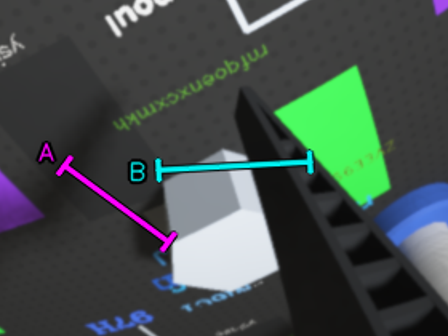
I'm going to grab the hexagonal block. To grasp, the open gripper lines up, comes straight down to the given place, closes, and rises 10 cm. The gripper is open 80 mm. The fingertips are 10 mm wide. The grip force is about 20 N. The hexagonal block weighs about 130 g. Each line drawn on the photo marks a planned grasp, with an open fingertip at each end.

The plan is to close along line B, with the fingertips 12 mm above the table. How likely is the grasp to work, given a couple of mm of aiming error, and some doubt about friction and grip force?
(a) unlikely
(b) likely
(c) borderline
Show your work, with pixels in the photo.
Open fingertips: (158, 170) and (310, 161)
Way in: clear.
The fingers overlap it by 30 mm from their tips.
They meet a corner or a slope.
That's too steep for friction to hold.
Answer: a
